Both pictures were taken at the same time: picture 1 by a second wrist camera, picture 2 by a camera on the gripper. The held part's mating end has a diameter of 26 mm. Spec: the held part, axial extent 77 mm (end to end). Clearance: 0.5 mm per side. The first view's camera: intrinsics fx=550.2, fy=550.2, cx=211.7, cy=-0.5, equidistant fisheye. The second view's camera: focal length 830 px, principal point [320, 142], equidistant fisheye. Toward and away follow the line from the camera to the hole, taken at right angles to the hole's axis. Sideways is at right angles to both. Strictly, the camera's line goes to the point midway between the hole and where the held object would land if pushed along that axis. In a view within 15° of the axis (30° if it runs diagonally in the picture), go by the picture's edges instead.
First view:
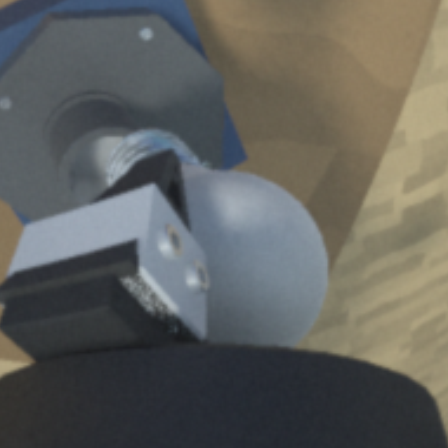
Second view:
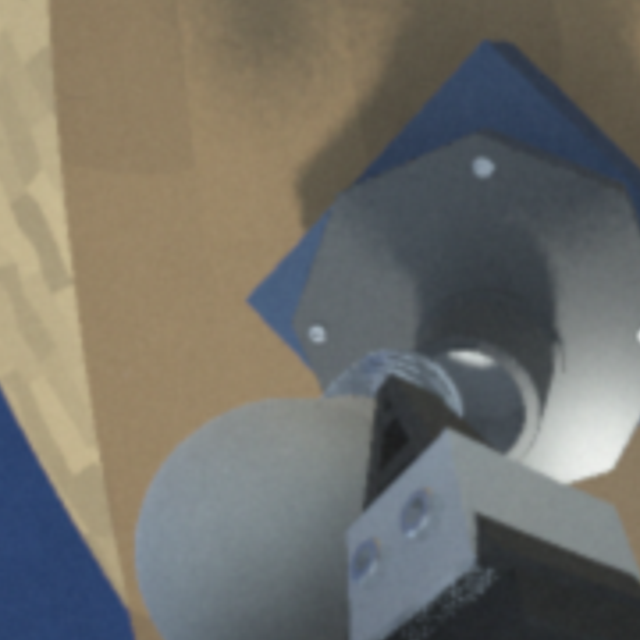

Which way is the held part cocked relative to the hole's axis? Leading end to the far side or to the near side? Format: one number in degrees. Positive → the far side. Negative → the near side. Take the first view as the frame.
-0.6
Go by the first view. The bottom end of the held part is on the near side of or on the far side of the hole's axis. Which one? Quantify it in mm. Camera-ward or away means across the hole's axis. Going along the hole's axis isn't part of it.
Near side, 3 mm
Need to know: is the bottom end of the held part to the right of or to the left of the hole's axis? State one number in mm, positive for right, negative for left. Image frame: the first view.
11
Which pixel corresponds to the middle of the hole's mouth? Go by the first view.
[110, 175]
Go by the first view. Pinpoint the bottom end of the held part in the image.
[146, 166]
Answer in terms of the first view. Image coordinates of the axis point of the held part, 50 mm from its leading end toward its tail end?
[213, 261]
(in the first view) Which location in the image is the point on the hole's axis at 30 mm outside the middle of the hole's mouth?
[136, 224]
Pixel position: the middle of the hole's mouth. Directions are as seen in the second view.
[462, 411]
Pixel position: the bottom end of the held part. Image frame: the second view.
[400, 406]
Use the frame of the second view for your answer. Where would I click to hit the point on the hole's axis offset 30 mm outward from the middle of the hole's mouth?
[426, 478]
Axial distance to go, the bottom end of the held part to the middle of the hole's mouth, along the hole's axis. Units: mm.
11 mm
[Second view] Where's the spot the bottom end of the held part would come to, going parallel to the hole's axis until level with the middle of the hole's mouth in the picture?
[415, 385]
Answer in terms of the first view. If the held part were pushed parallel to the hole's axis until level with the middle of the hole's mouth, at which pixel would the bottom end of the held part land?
[136, 151]
